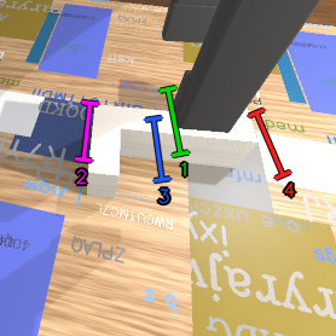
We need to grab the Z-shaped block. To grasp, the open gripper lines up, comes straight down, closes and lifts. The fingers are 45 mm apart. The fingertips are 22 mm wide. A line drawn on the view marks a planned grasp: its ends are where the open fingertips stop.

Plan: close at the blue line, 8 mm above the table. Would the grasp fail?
No
